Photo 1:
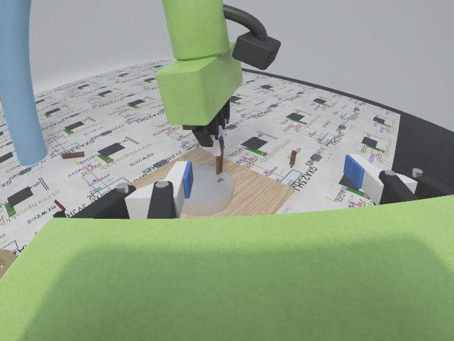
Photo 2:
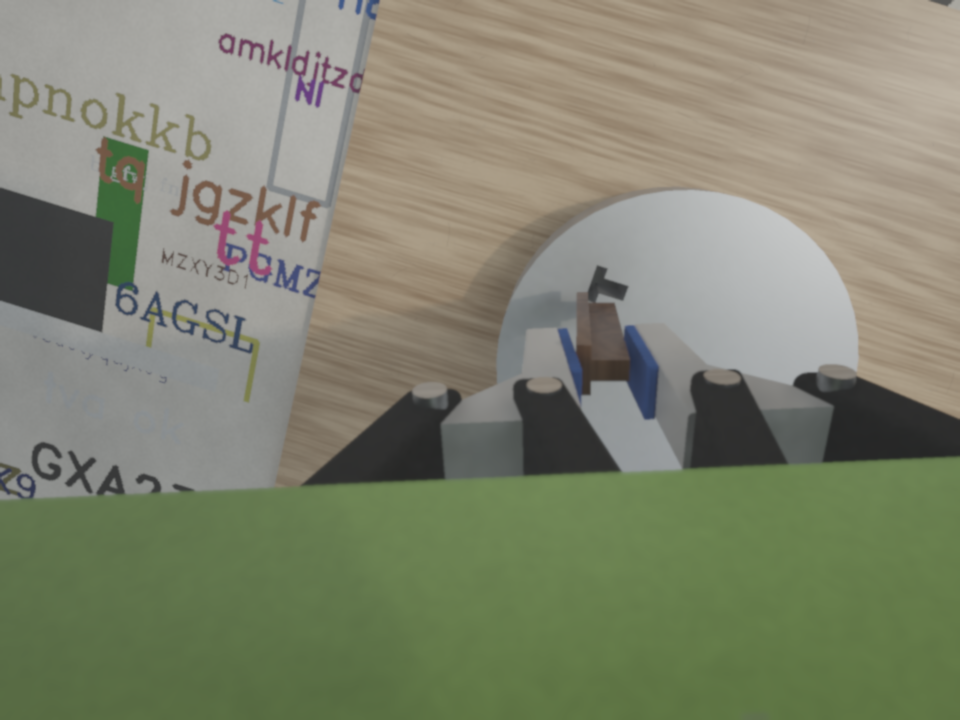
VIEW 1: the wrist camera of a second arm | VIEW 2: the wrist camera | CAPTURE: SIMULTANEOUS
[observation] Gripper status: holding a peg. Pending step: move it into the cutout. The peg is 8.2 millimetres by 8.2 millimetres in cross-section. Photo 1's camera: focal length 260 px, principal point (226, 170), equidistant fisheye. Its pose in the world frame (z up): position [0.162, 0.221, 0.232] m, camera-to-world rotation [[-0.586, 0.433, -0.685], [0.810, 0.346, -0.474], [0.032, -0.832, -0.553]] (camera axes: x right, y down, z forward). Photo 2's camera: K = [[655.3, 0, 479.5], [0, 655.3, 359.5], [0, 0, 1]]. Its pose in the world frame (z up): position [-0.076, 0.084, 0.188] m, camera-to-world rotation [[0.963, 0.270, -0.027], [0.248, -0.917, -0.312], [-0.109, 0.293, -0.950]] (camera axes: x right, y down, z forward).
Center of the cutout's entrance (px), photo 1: (219, 180)
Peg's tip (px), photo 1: (218, 173)
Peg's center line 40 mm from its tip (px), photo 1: (219, 145)
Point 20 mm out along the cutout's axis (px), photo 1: (220, 167)
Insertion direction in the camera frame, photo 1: [-0.03, 0.83, 0.55]
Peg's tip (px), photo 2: (595, 310)
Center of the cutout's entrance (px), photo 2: (608, 288)
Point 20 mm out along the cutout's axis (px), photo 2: (616, 306)
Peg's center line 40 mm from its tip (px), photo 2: (601, 362)
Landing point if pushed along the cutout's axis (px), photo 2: (593, 302)
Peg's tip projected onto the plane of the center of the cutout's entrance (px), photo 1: (218, 178)

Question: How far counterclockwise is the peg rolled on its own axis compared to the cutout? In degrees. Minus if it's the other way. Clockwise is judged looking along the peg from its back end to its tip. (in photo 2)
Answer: 19

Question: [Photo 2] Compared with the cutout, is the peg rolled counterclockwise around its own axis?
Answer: Yes

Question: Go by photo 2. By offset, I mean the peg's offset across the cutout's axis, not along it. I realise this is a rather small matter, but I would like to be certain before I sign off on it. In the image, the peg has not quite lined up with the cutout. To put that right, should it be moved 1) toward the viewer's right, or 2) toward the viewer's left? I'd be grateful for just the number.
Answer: 1

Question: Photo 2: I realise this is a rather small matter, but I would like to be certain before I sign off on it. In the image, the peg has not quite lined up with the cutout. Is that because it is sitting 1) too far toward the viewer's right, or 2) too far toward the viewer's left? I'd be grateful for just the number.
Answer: 2

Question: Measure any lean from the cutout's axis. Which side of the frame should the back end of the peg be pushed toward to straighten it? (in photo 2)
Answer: Right

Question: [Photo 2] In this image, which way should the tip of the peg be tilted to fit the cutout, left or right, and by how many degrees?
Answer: Left, 2 degrees

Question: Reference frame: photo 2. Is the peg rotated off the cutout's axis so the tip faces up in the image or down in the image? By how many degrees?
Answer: Down, 1°

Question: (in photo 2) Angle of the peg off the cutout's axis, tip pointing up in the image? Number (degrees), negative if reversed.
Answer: -1

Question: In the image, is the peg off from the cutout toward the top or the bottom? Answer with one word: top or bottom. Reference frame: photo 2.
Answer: bottom

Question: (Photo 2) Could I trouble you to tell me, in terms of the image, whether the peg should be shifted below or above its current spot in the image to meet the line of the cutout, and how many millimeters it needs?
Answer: Above, 3.5 mm
